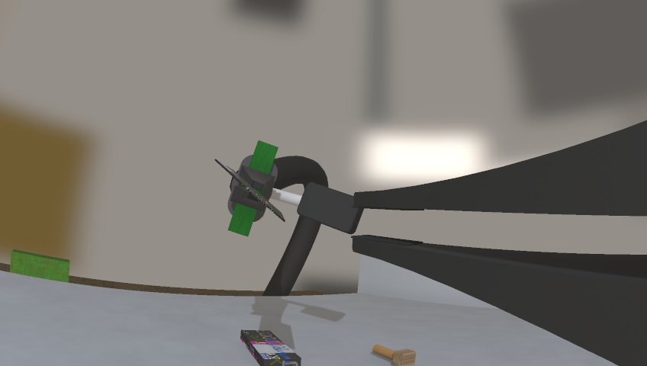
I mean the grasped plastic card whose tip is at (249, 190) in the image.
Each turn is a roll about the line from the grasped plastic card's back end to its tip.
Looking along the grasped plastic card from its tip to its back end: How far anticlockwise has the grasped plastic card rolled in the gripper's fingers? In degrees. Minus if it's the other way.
-22
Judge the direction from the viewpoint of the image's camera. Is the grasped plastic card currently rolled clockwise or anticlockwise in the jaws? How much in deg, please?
22° clockwise
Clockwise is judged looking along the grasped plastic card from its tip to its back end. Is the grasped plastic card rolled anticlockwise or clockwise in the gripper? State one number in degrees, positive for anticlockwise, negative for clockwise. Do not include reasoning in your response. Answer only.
-22
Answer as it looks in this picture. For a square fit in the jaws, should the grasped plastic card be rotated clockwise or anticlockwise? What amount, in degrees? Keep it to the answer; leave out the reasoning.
22° anticlockwise
